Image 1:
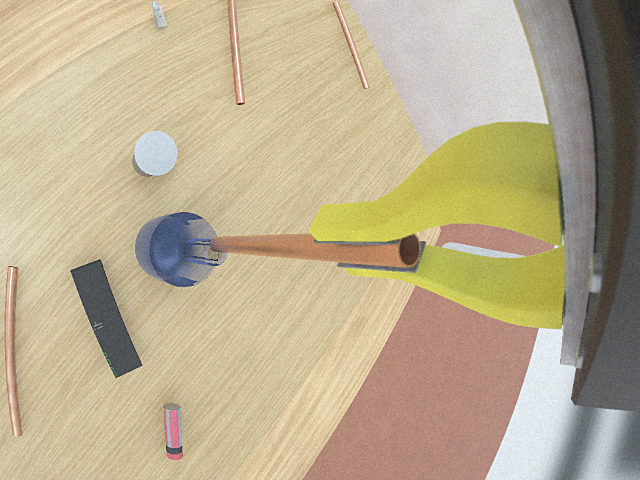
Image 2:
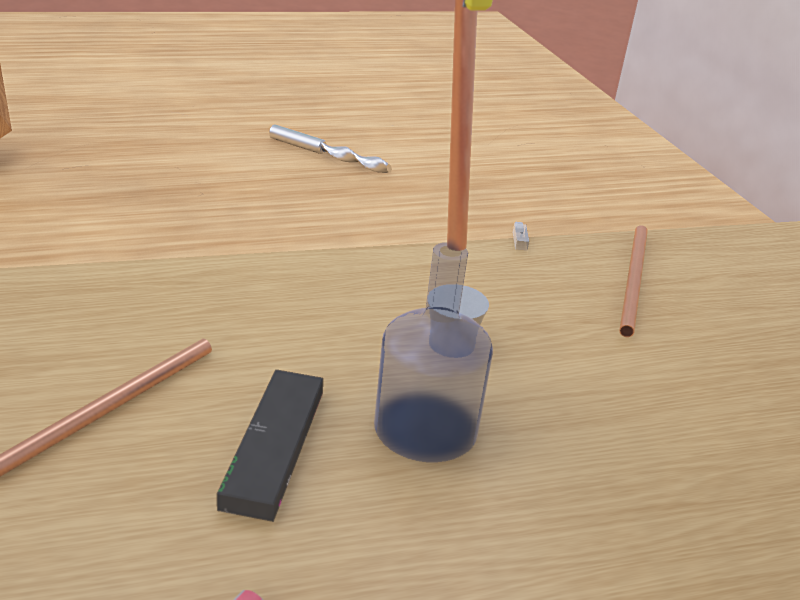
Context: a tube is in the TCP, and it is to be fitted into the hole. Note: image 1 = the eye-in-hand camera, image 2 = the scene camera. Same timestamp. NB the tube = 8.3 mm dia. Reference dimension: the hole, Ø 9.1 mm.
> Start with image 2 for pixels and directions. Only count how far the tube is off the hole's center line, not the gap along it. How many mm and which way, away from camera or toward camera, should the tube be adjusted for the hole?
3.8 mm toward the camera.
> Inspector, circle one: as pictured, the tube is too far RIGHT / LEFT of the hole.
Right
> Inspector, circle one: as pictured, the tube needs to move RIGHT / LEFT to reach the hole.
Left
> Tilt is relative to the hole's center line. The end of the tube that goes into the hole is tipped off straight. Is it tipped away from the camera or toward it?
toward
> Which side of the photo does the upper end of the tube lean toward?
The left.
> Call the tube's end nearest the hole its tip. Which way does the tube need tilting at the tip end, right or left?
Left
